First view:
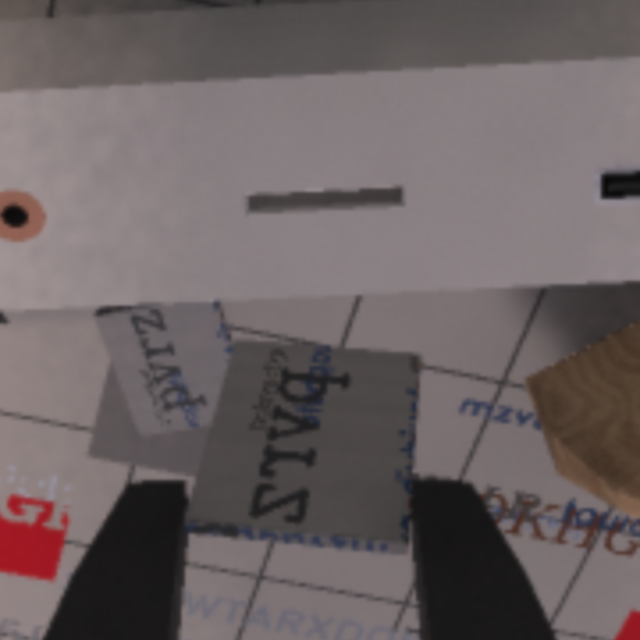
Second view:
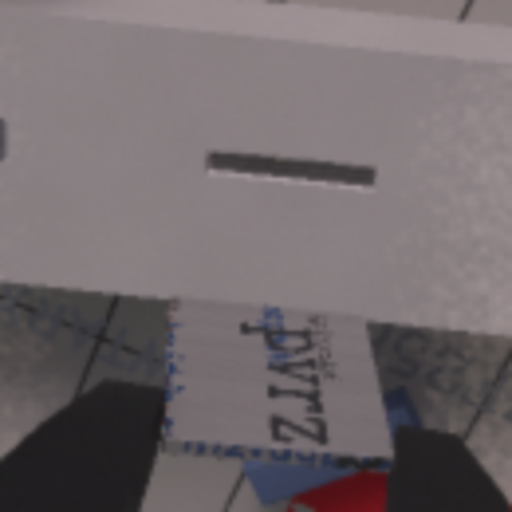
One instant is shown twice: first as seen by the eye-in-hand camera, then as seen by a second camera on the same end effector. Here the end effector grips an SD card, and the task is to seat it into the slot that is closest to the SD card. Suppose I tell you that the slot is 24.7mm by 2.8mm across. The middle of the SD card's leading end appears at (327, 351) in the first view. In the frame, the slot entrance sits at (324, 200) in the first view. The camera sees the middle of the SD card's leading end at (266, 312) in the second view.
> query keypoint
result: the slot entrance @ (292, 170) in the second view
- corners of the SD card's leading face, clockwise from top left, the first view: (235, 337), (421, 352), (421, 365), (236, 351)
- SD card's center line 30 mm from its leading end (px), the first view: (296, 524)
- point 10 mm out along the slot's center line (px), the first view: (325, 237)
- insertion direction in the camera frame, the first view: [0.01, -0.48, 0.88]
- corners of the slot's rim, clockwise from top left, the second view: (209, 152), (376, 170), (373, 188), (208, 170)
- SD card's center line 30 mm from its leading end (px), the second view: (278, 445)
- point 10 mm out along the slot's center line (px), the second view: (287, 191)
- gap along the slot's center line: 41.8 mm
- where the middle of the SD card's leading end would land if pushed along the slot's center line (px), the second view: (288, 202)
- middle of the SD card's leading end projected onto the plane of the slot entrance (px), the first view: (322, 174)
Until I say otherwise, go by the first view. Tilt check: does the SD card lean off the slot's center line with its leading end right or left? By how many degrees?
right, 7°
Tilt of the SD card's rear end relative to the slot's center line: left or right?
left
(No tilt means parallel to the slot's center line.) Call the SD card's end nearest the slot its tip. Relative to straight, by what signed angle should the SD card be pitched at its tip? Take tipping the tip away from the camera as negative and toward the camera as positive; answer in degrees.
+3°
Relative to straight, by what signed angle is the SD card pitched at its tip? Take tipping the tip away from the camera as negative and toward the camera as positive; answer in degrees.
-3°
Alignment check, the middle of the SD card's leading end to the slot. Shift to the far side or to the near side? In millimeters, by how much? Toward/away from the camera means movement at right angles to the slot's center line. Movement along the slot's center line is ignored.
far side, 5.0 mm
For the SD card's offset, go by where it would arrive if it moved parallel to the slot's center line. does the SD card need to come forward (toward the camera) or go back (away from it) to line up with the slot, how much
back, 5.0 mm
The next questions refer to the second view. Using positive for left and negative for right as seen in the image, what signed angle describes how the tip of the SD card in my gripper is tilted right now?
8°
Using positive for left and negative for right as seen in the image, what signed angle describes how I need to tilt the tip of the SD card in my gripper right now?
-8°
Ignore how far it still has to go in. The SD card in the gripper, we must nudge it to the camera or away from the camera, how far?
To the camera, 4.9 mm.
